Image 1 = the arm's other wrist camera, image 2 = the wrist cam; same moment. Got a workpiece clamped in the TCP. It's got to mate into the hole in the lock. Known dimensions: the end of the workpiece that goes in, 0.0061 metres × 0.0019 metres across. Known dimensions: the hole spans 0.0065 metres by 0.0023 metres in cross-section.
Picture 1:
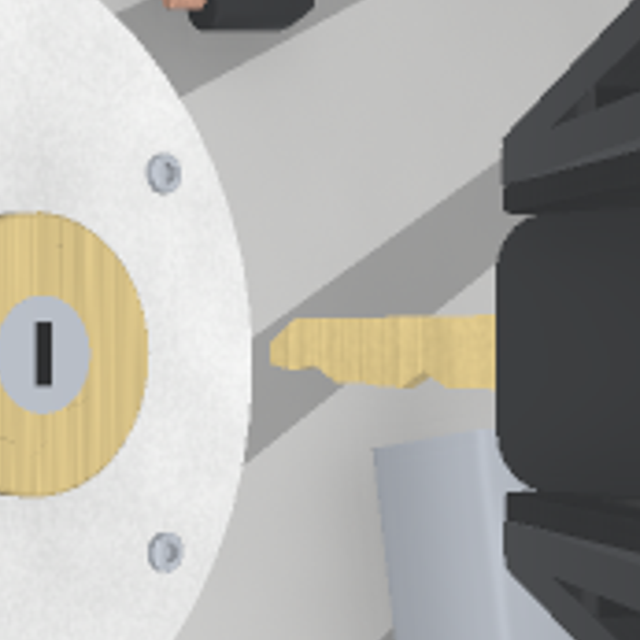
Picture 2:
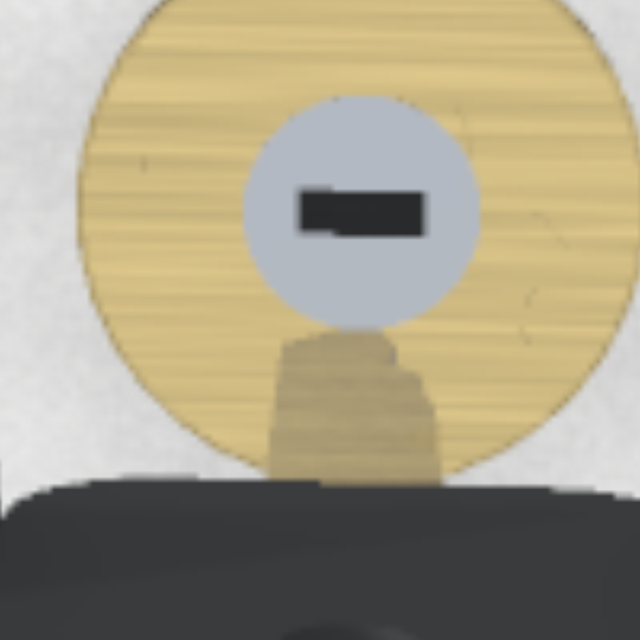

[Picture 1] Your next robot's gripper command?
It's lined up and straight, so slide it straight in.
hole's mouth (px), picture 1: (43, 354)
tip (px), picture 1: (276, 353)
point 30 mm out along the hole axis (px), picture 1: (251, 353)
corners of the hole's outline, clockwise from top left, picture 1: (34, 322), (52, 322), (52, 386), (34, 386)
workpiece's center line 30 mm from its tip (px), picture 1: (543, 352)
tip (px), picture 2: (358, 353)
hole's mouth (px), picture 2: (361, 213)
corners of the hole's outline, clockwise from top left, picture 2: (298, 189), (426, 192), (425, 237), (297, 234)
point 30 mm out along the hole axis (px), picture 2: (358, 338)
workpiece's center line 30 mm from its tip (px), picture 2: (353, 556)
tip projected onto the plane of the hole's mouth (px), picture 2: (361, 211)
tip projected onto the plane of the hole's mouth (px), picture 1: (44, 354)
